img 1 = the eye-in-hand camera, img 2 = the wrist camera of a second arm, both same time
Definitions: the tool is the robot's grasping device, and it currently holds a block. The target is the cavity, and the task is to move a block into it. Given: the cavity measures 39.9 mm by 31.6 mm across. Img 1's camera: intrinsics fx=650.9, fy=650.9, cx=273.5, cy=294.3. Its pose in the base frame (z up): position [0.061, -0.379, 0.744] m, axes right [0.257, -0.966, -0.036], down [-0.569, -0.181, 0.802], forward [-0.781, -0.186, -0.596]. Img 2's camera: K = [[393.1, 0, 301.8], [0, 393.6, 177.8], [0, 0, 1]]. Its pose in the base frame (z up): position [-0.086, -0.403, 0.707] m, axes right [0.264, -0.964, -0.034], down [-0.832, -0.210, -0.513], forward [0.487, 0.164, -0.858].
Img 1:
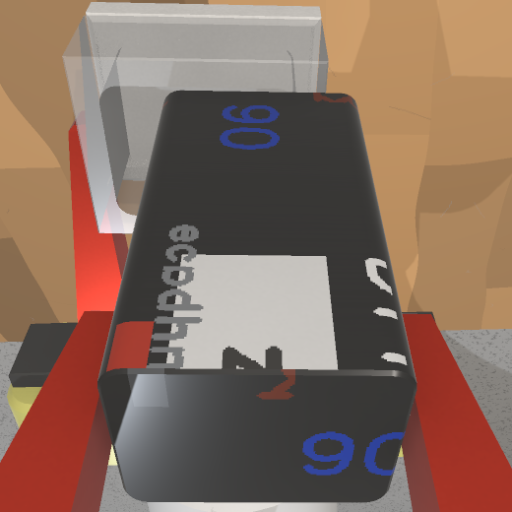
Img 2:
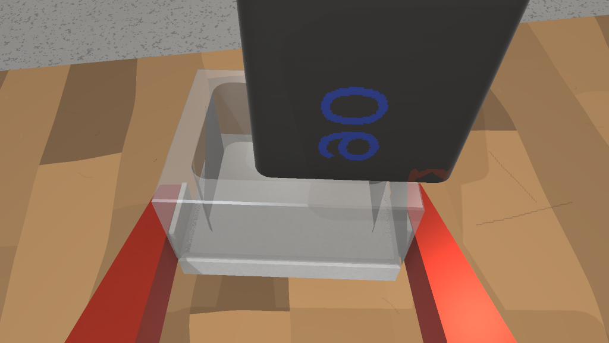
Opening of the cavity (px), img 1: (201, 156)
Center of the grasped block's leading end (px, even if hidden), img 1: (260, 158)
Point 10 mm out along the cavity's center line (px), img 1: (198, 183)
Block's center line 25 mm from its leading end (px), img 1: (259, 229)
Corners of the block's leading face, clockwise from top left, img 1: (164, 91), (356, 94), (342, 215), (176, 213)
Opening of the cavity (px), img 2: (292, 127)
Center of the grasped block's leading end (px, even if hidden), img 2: (349, 128)
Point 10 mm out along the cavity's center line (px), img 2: (292, 90)
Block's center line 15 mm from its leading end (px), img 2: (357, 69)
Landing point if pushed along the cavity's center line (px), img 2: (349, 128)
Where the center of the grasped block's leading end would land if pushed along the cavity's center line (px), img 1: (260, 157)

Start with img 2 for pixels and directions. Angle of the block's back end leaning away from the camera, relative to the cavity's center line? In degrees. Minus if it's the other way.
0

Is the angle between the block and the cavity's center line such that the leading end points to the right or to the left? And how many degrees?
0°
